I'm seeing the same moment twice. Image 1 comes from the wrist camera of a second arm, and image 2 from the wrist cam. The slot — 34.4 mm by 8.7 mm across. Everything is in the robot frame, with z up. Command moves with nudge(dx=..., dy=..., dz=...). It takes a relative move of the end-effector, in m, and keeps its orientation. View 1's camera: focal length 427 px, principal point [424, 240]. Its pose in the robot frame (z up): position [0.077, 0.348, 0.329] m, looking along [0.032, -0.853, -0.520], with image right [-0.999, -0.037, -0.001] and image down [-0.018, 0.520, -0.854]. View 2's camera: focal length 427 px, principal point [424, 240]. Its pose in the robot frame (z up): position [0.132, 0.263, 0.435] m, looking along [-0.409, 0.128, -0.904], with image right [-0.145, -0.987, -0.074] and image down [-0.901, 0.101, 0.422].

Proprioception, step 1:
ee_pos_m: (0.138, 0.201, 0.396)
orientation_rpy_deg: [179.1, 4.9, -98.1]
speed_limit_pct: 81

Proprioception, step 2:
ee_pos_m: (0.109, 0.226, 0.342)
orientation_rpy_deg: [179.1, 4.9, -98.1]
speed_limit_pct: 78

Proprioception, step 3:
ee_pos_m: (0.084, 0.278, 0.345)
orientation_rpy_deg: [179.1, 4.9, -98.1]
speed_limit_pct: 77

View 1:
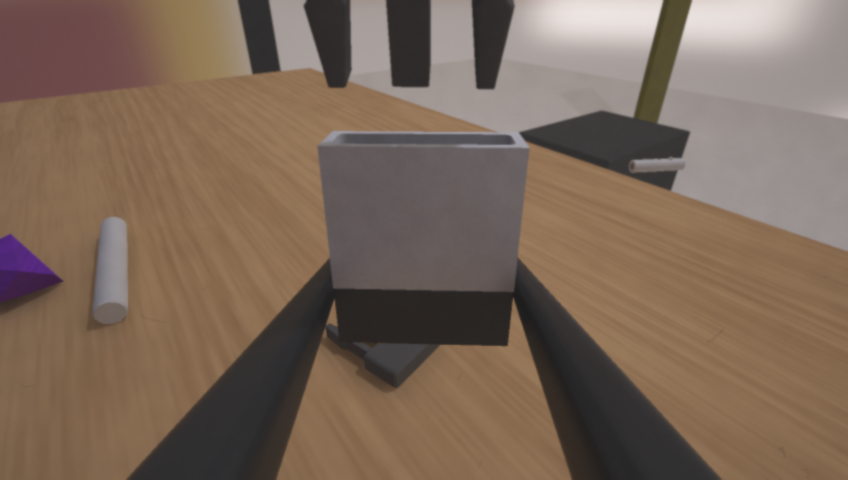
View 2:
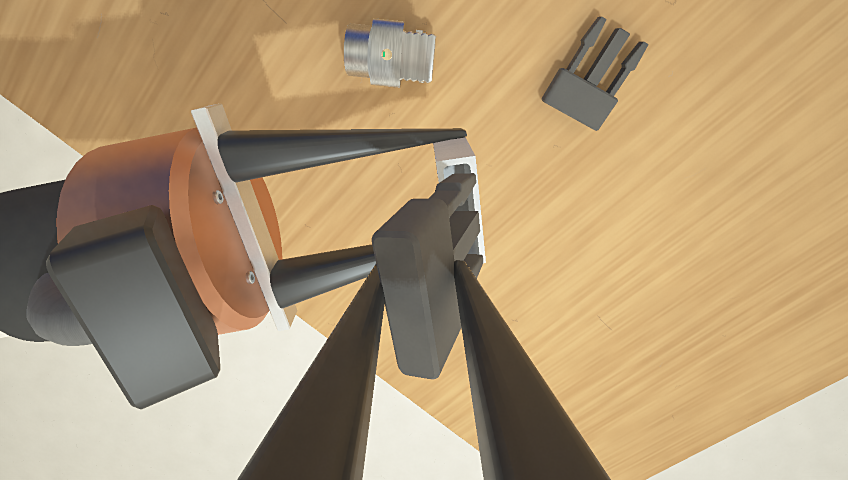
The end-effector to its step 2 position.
nudge(dx=0.025, dy=-0.052, dz=-0.003)
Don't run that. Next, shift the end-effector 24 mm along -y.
nudge(dx=0.000, dy=-0.024, dz=0.000)
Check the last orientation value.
[179.1, 4.9, -98.1]
